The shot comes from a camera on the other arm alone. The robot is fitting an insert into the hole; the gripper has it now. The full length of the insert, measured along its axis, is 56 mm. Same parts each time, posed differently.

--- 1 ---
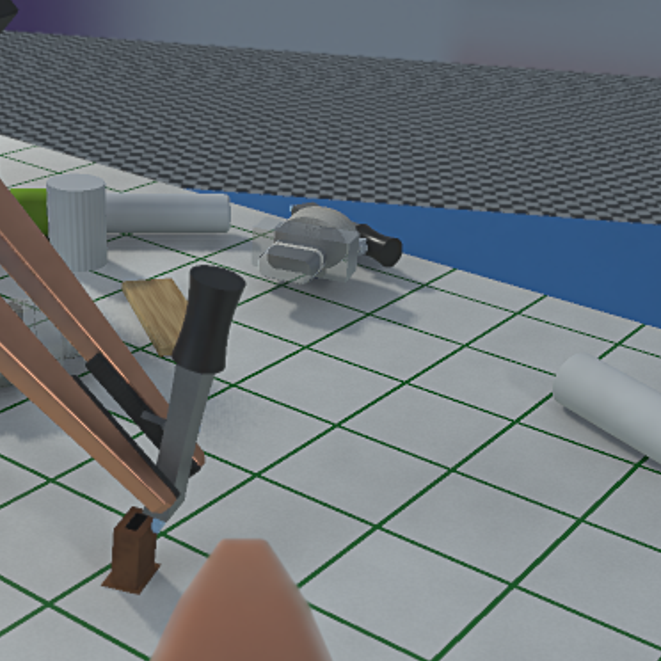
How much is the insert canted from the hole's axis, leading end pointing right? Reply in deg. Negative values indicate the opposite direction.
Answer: -6.8

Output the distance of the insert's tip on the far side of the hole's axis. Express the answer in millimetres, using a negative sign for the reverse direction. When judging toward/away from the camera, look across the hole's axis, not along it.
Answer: -2

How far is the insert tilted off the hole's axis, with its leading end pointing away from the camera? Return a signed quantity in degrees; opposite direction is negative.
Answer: -0.5
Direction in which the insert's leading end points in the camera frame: [-0.24, 0.79, 0.57]

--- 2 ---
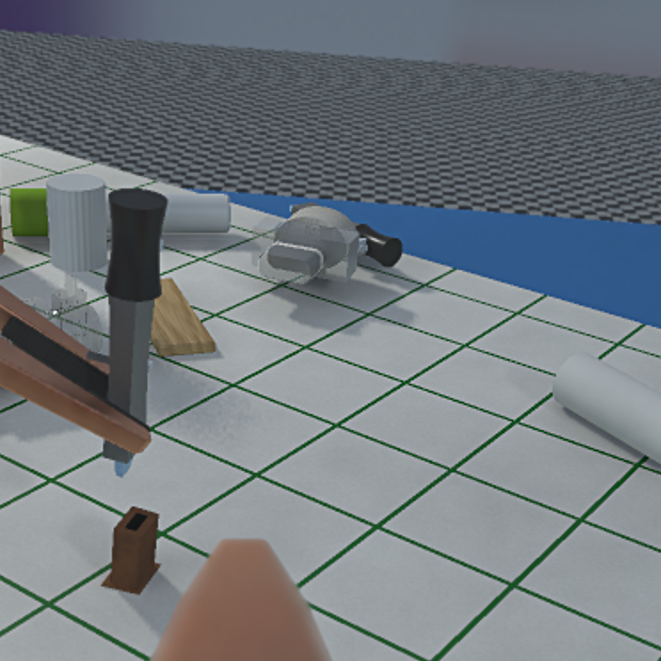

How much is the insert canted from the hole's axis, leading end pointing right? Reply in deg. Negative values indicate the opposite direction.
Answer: 0.5

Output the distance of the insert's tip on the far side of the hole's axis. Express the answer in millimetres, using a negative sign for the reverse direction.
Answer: -1

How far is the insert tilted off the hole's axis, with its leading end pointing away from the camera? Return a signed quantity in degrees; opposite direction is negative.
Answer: -0.1
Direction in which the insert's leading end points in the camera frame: [-0.12, 0.80, 0.59]

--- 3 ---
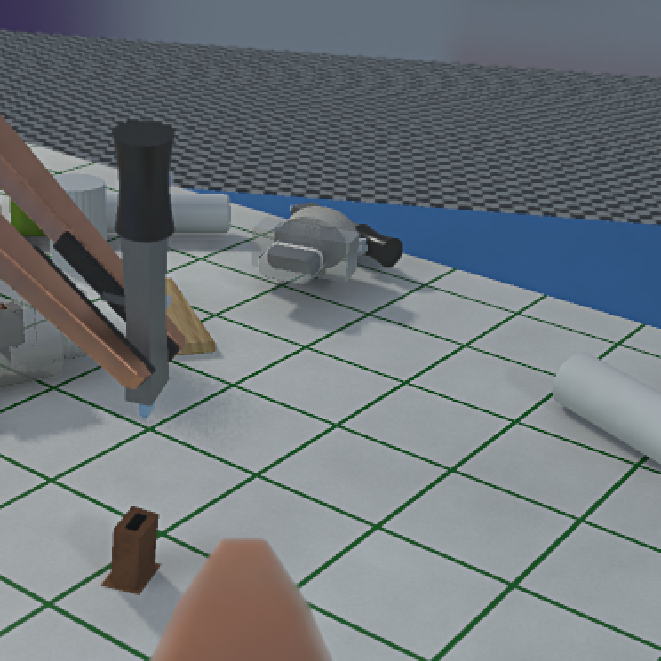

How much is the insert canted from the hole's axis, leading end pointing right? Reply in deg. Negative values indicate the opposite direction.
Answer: 4.3

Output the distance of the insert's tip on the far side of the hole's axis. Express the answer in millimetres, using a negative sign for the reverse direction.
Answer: 2

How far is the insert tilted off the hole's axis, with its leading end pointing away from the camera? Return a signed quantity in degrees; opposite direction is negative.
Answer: 6.3
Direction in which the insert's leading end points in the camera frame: [-0.06, 0.73, 0.68]

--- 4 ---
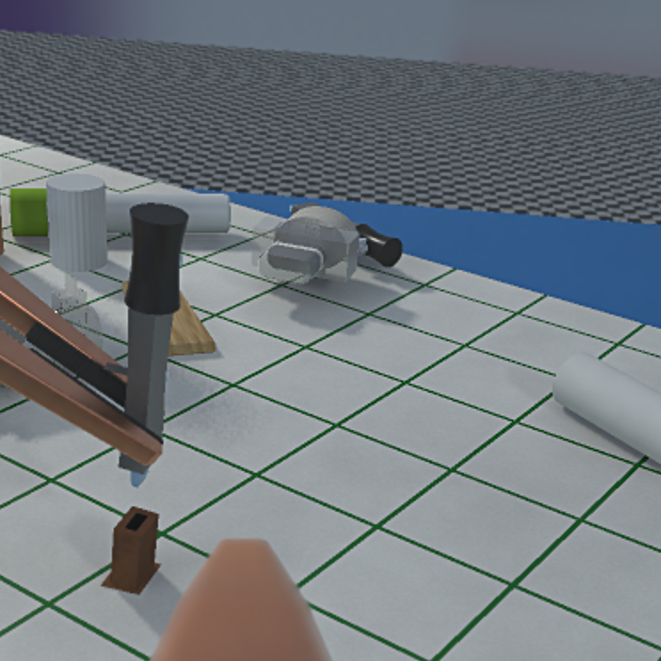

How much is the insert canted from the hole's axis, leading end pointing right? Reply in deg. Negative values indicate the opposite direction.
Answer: -0.1

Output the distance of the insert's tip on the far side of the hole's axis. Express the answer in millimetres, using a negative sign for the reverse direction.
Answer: 0

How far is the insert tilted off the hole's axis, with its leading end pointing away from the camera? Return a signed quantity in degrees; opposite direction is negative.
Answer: -0.2
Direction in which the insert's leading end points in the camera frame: [-0.13, 0.80, 0.59]

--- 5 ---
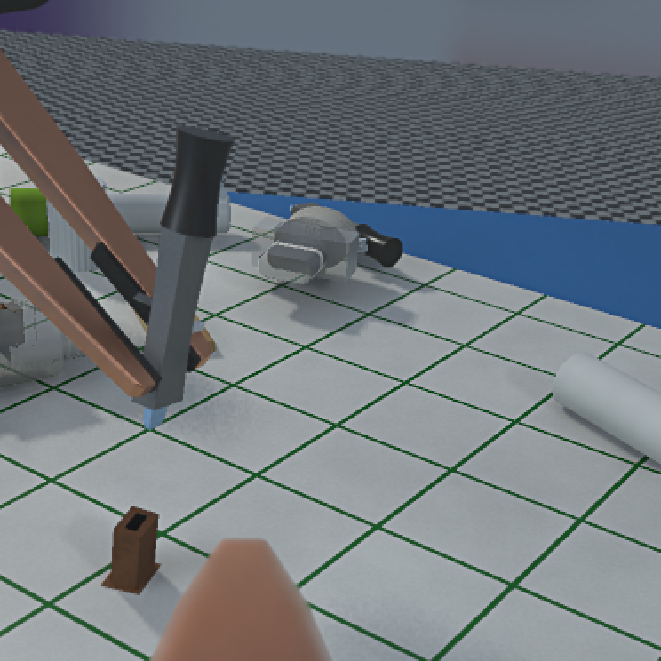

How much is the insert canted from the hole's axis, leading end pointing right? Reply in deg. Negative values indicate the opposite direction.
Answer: -5.3

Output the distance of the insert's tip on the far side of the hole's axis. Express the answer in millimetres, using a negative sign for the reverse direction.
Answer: 0

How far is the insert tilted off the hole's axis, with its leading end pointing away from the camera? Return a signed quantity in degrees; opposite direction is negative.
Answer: -7.9
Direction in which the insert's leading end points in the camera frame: [-0.21, 0.86, 0.46]

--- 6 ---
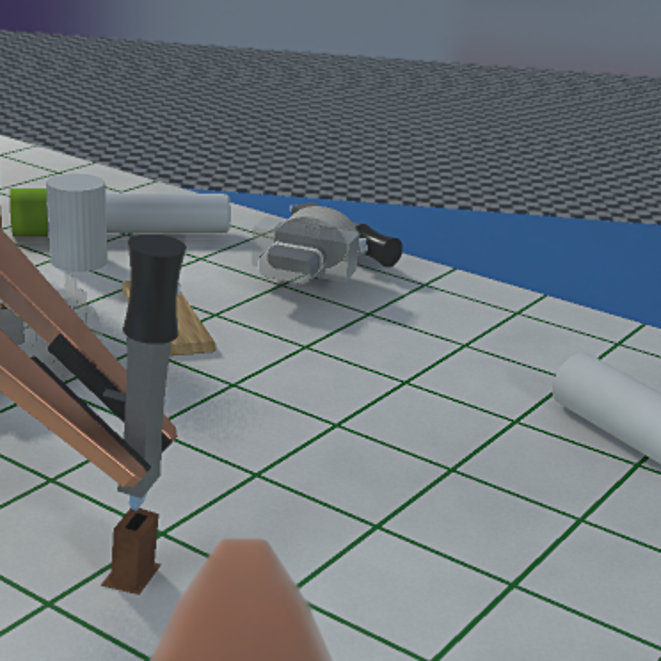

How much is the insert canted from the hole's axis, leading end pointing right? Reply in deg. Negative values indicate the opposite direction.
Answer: 0.0

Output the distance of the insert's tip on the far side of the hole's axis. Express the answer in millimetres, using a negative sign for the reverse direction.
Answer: 0

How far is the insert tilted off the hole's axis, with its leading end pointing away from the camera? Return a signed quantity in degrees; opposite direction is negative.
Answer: 0.0
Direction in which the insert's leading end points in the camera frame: [-0.13, 0.80, 0.59]

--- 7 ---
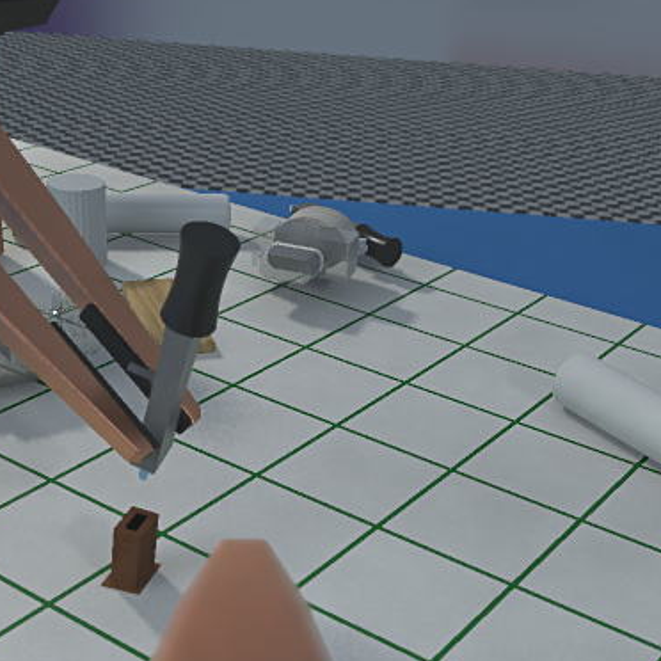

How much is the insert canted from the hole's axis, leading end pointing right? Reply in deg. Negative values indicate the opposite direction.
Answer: -7.9

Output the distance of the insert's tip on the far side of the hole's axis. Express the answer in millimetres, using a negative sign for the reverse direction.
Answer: 0

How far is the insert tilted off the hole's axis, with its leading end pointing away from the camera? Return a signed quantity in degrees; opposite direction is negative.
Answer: 11.3
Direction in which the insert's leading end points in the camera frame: [-0.27, 0.65, 0.71]

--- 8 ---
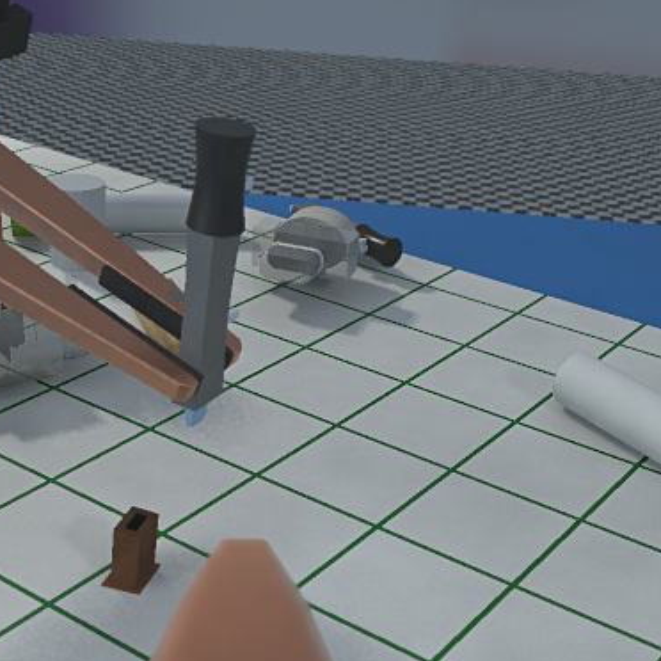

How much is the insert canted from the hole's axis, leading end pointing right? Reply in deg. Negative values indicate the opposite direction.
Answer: 0.0

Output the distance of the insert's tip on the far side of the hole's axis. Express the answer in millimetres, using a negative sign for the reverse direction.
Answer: -4

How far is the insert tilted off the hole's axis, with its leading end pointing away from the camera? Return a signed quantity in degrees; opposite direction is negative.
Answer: 0.0
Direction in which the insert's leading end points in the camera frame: [-0.13, 0.80, 0.59]
